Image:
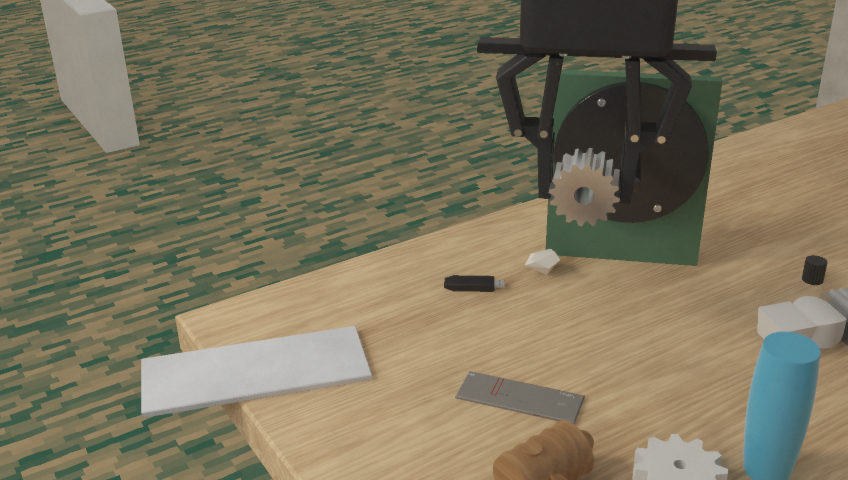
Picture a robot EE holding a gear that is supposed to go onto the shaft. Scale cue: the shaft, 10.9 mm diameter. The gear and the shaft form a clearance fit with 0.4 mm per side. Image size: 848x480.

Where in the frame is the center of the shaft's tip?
(631, 185)
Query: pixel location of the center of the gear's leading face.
(586, 178)
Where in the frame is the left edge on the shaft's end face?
(626, 185)
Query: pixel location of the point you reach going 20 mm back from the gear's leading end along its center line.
(584, 194)
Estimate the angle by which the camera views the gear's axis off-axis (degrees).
27.3 deg
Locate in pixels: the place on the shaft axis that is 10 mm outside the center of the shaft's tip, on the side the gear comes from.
(631, 193)
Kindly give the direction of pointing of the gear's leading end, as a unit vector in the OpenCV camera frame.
[0.21, -0.50, 0.84]
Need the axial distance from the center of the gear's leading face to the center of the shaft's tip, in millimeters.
12 mm
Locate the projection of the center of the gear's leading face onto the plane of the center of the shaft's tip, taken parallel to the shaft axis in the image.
(587, 170)
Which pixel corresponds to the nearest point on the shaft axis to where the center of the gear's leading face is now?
(631, 194)
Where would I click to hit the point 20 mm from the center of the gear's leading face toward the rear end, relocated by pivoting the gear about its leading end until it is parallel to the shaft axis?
(585, 193)
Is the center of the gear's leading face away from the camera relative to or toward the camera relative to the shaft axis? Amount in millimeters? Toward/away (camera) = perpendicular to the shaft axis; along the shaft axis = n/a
toward, 9 mm
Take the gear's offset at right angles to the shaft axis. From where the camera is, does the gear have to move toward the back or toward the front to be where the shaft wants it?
back
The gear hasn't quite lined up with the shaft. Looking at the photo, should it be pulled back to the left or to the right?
It should be pulled back to the right.
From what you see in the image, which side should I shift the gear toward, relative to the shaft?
The right
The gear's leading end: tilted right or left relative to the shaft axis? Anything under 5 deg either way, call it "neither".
neither
